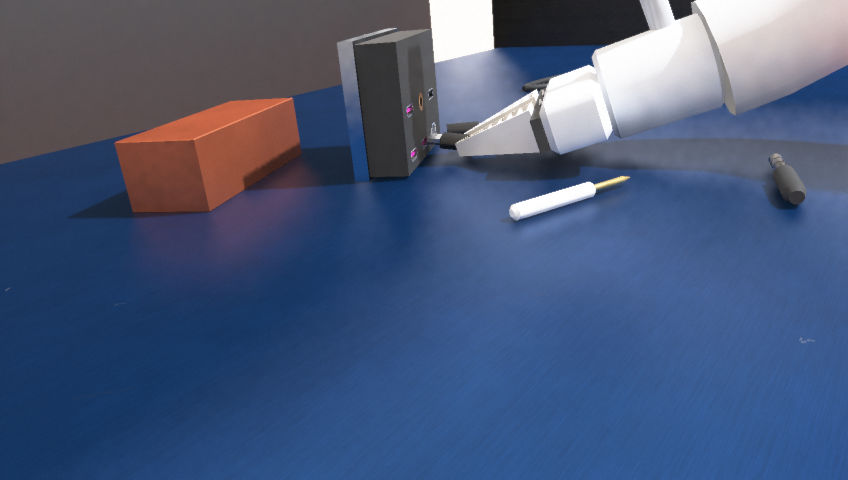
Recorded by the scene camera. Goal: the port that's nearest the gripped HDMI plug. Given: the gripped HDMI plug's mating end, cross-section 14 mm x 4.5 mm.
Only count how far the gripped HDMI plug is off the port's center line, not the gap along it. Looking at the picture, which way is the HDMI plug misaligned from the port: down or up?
Up

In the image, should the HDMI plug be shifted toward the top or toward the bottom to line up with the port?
Toward the bottom

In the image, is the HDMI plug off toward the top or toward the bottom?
Top

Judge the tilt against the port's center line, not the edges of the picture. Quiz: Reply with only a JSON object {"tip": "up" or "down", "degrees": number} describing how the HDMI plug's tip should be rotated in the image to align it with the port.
{"tip": "down", "degrees": 7.6}
